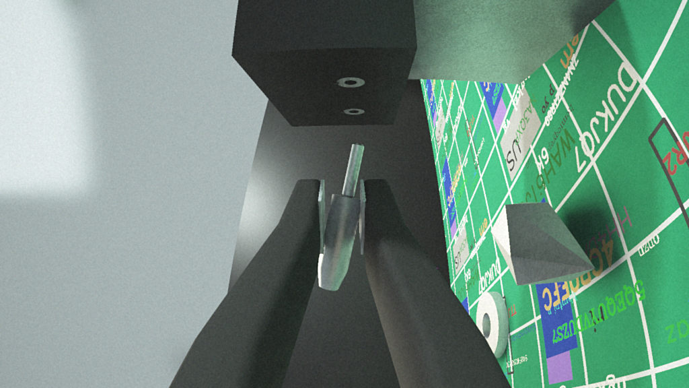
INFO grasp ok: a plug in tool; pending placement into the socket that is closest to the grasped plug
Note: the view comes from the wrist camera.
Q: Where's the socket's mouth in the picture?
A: [350, 82]

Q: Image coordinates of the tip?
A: [358, 143]

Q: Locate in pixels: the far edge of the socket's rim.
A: [350, 84]

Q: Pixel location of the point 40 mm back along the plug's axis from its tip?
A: [334, 260]

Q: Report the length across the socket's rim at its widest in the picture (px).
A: 13 px

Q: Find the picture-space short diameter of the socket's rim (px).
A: 5 px

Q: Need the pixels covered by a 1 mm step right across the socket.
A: 3.0

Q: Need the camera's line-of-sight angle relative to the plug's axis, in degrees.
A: 83°

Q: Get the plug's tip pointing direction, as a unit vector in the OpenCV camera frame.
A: [0.20, -0.98, -0.03]

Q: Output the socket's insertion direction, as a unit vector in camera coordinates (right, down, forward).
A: [0.00, -1.00, 0.05]

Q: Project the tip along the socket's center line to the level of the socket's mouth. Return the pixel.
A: [358, 84]

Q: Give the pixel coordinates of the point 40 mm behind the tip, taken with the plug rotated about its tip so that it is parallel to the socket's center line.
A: [359, 265]

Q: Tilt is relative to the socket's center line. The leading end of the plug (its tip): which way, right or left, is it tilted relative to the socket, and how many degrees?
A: Right, 12°

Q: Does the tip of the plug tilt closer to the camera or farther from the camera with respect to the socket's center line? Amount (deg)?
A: Closer, 5°

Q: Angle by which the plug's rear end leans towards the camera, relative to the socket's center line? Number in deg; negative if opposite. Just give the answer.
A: -5

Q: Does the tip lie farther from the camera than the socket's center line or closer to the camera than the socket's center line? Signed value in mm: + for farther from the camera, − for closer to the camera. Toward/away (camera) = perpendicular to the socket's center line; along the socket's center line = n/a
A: +2

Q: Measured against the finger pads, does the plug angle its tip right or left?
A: Right
